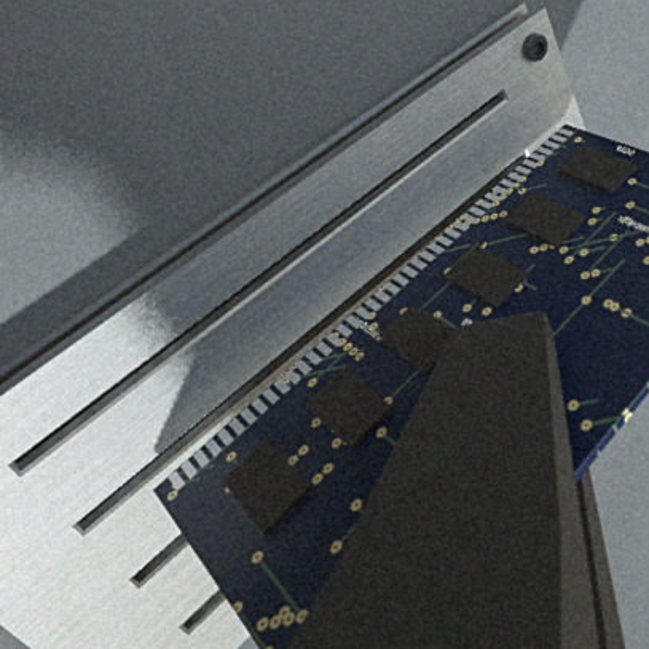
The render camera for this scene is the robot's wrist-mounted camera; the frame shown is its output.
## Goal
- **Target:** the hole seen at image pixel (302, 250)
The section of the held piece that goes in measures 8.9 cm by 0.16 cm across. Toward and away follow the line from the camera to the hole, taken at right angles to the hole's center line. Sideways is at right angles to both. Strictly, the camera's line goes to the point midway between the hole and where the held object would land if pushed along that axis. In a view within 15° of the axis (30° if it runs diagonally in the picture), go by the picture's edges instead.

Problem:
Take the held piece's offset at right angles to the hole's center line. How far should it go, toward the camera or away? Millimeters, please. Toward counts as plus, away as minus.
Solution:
+16.3 mm
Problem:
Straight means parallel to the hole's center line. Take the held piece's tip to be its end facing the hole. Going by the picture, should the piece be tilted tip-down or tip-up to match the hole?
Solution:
tip-up
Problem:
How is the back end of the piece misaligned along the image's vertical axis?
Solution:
Tilted up
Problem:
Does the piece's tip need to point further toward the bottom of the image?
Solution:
No
